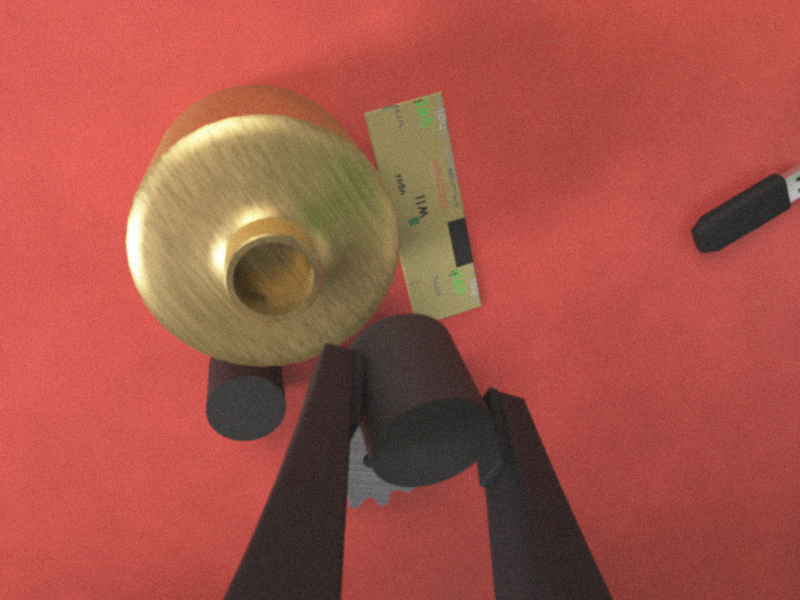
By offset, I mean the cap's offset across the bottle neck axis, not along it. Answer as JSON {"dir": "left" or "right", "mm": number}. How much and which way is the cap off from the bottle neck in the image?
{"dir": "right", "mm": 23}

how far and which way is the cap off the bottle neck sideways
23 mm right

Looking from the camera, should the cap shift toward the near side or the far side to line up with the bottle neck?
Near side

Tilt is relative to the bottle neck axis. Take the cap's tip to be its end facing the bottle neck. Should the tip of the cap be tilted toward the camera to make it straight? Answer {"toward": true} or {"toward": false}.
{"toward": false}

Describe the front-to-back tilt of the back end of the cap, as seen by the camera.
Leaning away from the camera

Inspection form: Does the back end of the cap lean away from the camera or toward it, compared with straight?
The back end leans 12° away from the camera.
